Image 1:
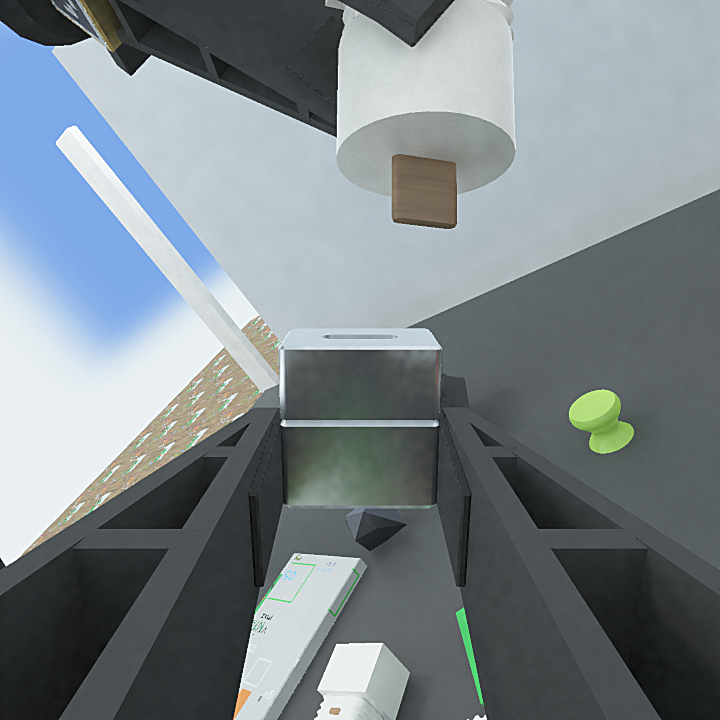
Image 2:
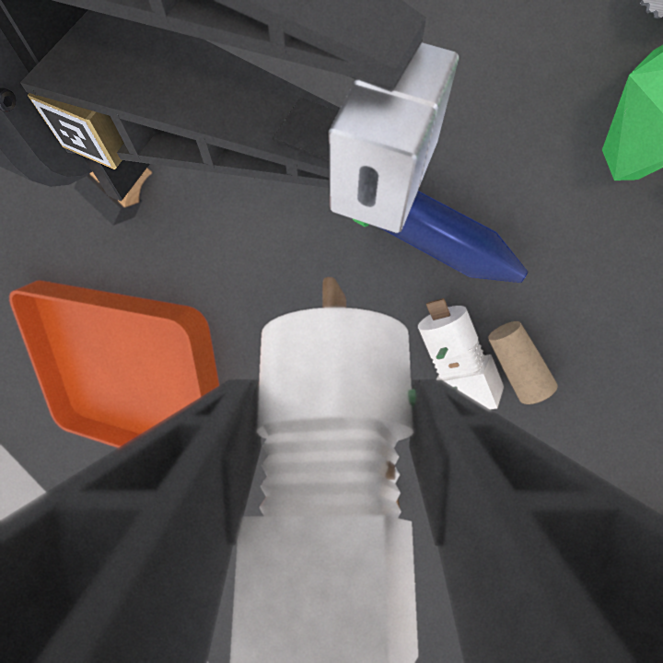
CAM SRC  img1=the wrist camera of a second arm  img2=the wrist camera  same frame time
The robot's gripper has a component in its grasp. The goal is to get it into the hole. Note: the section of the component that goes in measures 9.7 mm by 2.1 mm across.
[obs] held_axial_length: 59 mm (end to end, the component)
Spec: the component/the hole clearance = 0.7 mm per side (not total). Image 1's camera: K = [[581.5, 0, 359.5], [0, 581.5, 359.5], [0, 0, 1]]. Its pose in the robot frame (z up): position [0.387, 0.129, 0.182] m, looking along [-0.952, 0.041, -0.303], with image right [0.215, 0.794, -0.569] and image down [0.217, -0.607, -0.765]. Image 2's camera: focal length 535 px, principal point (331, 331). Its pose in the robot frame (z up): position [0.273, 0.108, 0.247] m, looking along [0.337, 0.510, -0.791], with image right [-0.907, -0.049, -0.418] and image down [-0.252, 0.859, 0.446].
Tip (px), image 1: (424, 223)
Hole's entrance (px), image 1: (360, 336)
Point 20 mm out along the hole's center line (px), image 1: (360, 194)
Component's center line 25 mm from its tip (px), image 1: (424, 60)
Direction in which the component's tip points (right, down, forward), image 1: [-0.01, 0.99, -0.15]
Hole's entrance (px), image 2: (367, 187)
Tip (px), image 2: (334, 288)
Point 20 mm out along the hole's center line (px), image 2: (324, 283)
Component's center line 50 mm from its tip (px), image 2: (335, 600)
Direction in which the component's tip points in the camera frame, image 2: [0.00, -0.93, 0.36]
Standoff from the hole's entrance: 16.1 mm
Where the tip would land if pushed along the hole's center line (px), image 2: (366, 217)
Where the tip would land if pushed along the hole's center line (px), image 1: (421, 336)
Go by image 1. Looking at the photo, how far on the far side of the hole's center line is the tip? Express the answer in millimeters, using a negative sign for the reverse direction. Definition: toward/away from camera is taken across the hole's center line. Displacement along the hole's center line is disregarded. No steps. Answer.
0.7
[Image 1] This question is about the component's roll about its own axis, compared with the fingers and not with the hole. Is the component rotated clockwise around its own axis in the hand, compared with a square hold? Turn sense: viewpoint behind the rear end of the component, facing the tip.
No
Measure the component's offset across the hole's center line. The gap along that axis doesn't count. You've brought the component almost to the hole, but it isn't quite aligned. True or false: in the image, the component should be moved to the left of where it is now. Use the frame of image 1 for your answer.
True
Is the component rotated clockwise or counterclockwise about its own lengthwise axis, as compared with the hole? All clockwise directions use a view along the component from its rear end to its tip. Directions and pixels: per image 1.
Counterclockwise
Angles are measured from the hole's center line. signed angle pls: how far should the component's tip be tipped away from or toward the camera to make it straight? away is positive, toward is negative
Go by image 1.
+22°
